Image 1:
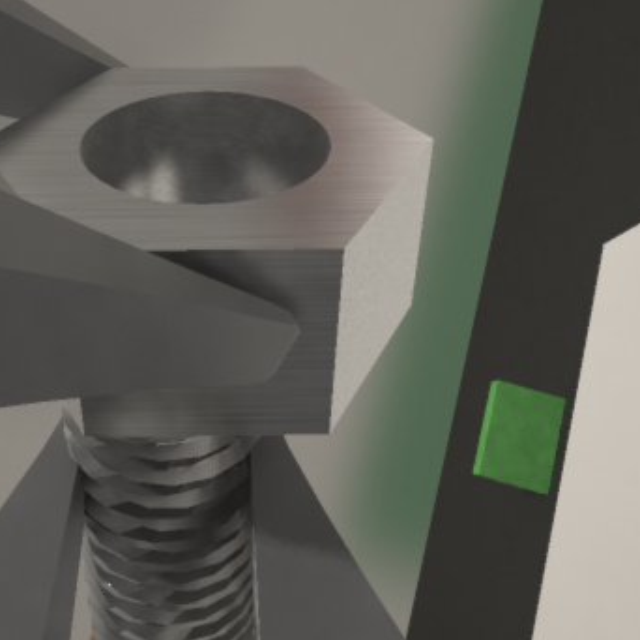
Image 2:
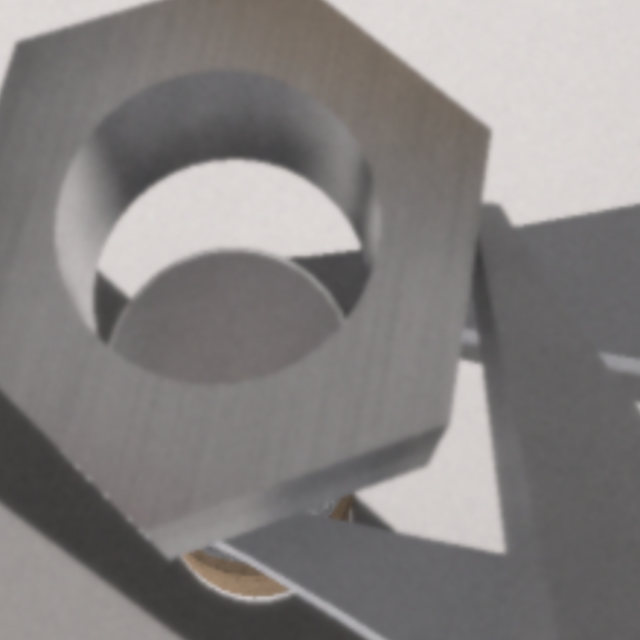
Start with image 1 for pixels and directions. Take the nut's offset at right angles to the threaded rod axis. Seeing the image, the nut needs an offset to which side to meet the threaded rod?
The left

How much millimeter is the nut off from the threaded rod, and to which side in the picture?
5.4 mm to the right

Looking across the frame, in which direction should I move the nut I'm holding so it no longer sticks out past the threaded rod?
To the left.
